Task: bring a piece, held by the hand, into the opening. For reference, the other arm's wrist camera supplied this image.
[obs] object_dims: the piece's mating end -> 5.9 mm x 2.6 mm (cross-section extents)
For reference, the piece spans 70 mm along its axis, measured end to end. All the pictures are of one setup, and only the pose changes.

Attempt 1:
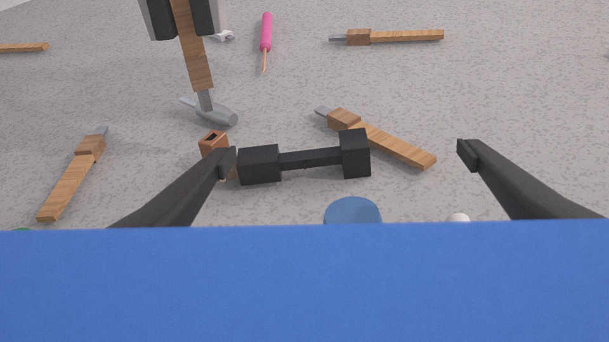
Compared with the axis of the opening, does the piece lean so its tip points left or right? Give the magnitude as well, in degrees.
1° left

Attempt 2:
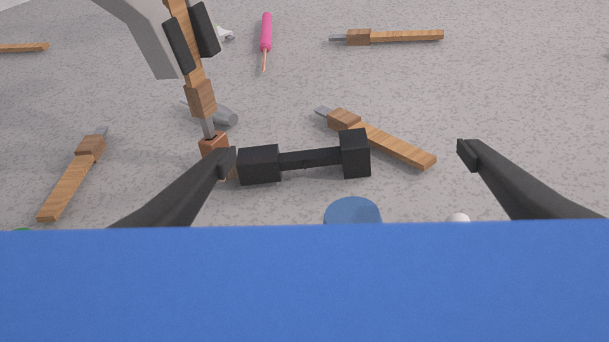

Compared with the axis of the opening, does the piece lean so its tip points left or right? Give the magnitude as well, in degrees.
0°

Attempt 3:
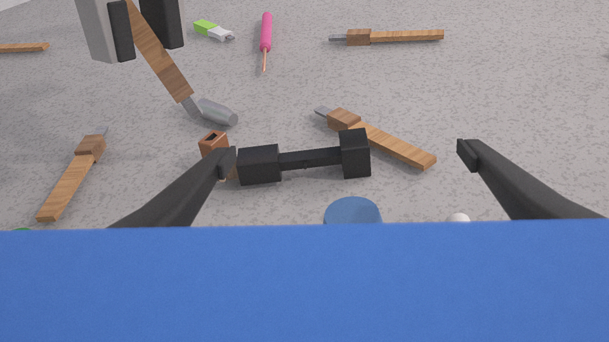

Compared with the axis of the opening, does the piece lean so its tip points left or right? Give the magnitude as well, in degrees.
17° right

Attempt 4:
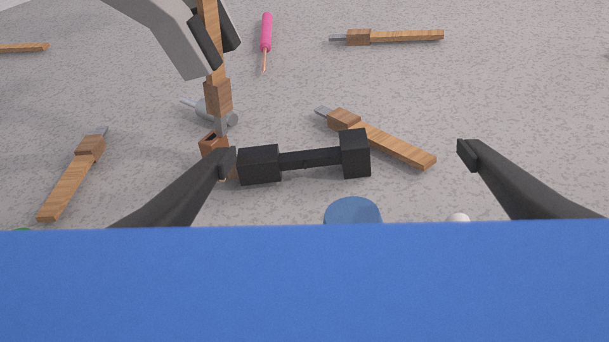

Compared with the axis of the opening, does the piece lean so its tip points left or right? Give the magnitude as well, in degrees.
7° left

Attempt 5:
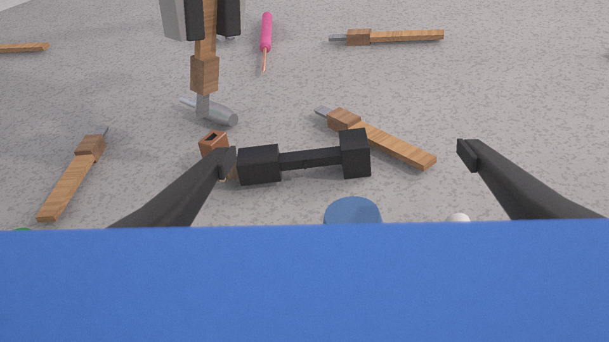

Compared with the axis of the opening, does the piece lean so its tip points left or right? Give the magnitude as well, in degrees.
15° left

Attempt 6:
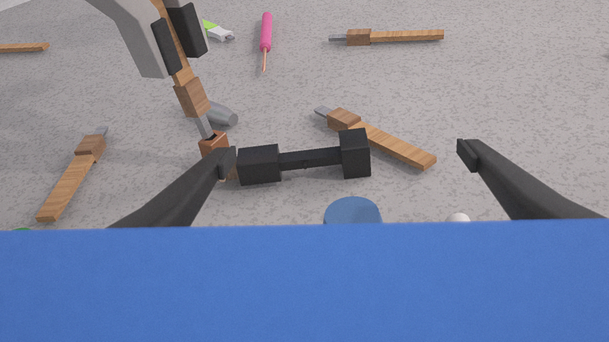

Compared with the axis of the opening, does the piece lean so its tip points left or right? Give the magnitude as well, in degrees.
7° right

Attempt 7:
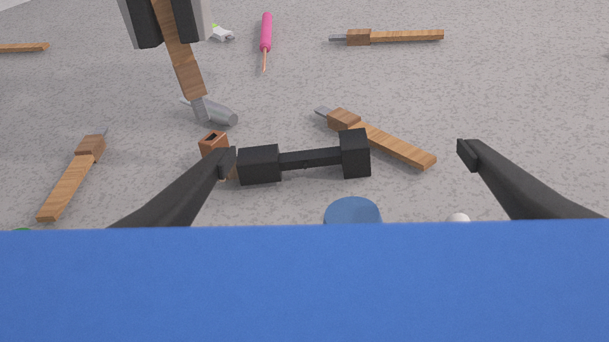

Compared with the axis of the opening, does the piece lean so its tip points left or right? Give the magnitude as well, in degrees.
4° right

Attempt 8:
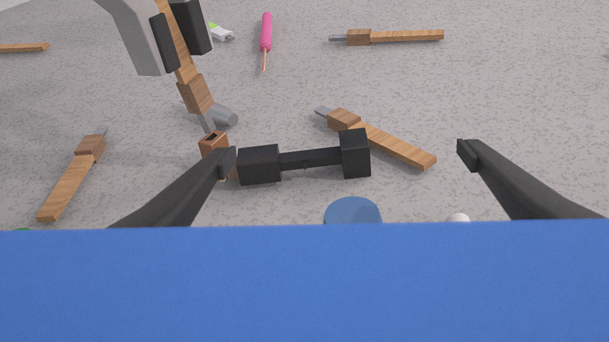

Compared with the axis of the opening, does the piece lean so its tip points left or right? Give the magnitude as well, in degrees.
7° right
